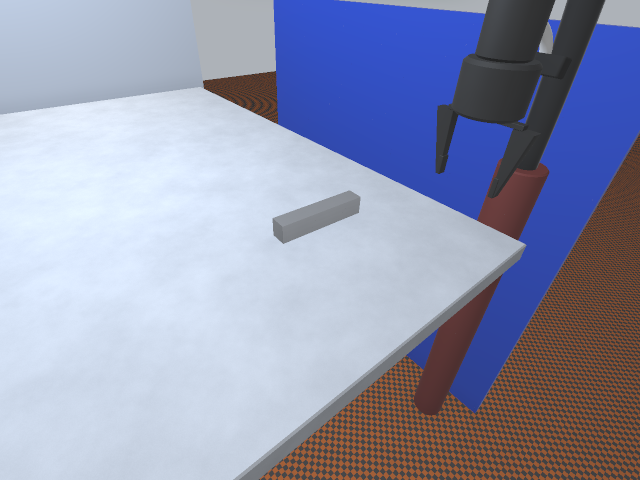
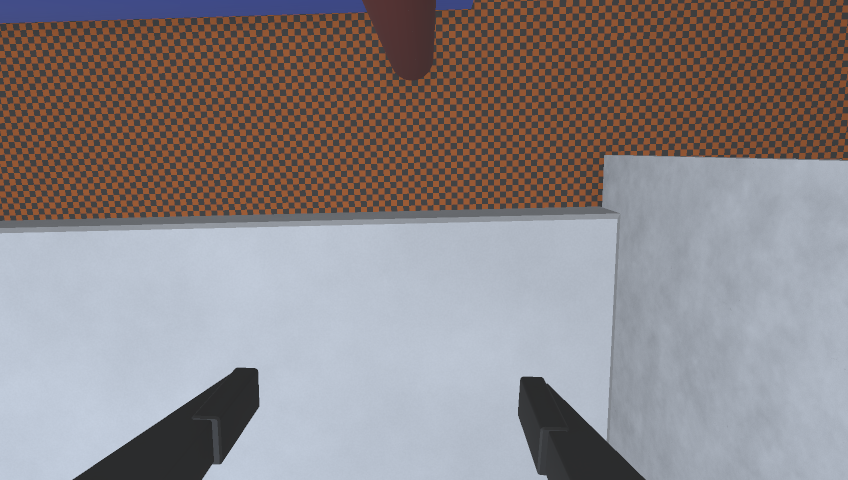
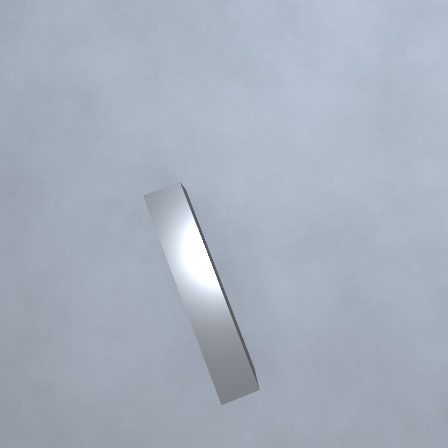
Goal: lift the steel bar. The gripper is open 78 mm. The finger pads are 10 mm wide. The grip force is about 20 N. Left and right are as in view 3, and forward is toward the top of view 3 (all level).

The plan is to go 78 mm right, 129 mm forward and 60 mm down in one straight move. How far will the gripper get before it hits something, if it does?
All the way
